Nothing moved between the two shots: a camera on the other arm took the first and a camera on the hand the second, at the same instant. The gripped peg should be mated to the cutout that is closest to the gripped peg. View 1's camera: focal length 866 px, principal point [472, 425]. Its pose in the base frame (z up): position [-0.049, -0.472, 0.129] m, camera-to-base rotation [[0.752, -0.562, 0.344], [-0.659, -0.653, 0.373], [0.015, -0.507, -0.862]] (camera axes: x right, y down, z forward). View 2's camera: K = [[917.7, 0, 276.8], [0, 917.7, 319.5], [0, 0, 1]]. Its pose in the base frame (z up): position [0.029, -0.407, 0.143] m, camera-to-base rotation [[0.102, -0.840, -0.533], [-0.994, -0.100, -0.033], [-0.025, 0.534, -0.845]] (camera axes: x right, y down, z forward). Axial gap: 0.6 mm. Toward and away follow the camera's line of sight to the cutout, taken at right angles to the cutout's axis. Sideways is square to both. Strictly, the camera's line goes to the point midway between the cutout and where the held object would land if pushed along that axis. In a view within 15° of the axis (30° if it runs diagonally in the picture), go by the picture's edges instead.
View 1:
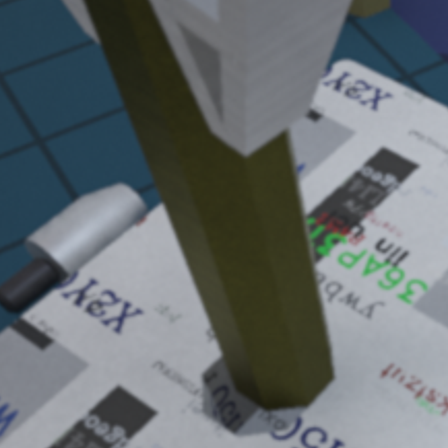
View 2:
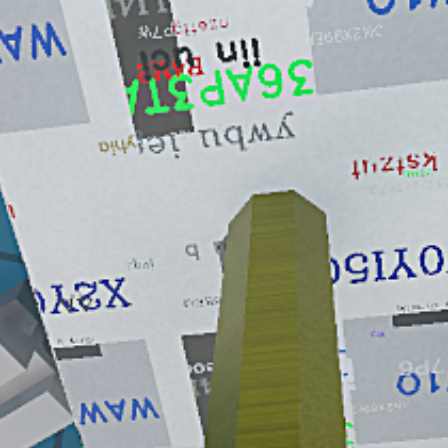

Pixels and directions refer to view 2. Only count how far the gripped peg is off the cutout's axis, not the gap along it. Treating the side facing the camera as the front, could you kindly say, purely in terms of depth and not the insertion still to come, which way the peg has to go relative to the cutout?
Toward the back
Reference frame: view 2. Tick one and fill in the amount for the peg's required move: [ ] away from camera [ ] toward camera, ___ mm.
Away from camera, 3.8 mm
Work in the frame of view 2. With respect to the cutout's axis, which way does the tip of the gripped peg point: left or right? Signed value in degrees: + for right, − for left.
-1
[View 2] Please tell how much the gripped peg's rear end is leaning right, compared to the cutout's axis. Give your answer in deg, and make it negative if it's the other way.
1
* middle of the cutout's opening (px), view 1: [259, 385]
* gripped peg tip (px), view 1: [284, 368]
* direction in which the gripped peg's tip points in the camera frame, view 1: [-0.03, 0.50, 0.87]
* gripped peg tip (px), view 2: [279, 236]
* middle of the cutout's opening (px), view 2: [274, 260]
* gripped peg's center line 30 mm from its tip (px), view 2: [278, 371]
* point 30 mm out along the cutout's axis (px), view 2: [266, 398]
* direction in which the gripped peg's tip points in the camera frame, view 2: [0.01, -0.53, 0.85]
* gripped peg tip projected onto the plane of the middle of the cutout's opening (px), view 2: [279, 234]
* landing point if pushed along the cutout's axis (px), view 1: [285, 370]
